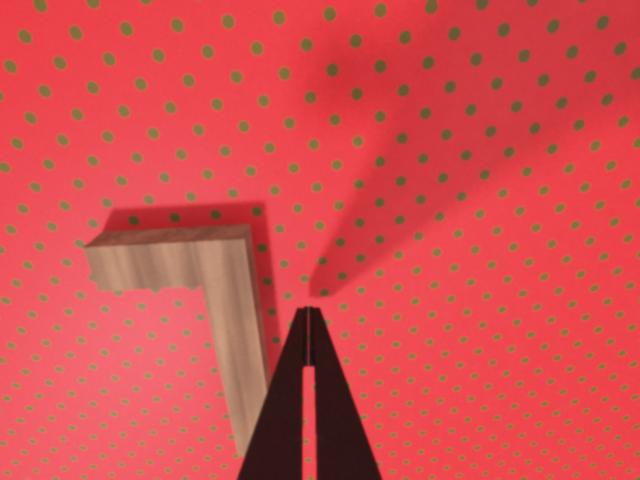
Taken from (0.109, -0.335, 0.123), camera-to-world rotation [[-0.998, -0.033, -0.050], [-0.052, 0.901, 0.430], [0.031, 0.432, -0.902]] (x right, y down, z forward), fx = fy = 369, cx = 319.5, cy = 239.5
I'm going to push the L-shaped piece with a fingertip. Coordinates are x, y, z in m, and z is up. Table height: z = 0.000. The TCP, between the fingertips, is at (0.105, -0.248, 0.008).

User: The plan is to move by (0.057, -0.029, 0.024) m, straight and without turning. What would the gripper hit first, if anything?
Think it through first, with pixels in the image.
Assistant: Path of the gripper's tip: (308, 314) to (109, 278)
Height above the table: 0.008 m to 0.032 m
Nothing is in the way.
Answer: Nothing

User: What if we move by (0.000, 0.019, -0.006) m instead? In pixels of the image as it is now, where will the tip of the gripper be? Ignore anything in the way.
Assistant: (306, 342)

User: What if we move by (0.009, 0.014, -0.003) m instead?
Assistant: (284, 337)

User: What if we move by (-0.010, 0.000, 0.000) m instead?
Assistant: (335, 314)
